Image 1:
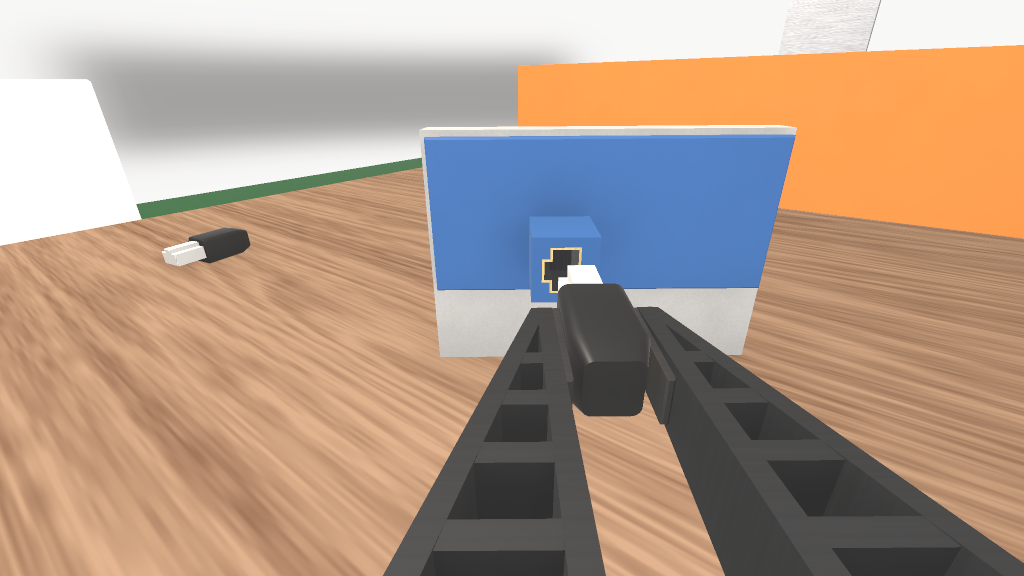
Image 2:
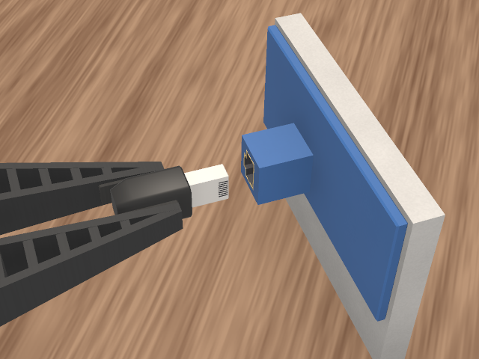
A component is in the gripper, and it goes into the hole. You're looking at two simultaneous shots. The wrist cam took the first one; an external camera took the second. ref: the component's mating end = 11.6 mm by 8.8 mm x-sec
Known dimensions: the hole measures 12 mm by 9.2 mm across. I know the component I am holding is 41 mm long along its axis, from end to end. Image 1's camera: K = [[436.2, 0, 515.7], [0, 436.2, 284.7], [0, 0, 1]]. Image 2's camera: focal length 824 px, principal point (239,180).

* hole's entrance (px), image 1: (565,270)
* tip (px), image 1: (579,286)
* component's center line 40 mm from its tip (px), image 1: (612,384)
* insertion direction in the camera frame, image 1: [0.00, -0.41, 0.91]
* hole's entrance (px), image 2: (249,170)
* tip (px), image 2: (226,181)
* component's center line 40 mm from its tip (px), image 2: (118,207)
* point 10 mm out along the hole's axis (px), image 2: (224,176)
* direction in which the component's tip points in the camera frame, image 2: [0.94, -0.23, 0.24]
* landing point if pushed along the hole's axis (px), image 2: (252,174)
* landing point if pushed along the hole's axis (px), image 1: (574,270)
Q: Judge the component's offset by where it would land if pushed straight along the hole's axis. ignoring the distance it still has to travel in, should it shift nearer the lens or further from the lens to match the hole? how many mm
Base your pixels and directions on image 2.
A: further from the lens, 1.8 mm
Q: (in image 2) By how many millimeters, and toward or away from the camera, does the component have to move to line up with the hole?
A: 1.8 mm away from the camera.
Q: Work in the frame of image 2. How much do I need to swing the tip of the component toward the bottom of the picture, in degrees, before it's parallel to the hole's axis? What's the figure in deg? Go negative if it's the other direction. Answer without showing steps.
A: 0.0
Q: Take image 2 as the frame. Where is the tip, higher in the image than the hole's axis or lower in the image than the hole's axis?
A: lower
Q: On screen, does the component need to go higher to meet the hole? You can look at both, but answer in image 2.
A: Yes
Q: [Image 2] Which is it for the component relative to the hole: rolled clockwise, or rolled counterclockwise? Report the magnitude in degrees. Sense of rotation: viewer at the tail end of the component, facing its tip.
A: 0.0°
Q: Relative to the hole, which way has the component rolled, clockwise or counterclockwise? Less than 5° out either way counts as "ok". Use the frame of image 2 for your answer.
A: ok
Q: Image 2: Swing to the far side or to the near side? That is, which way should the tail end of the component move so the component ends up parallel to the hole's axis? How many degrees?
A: 0.0°
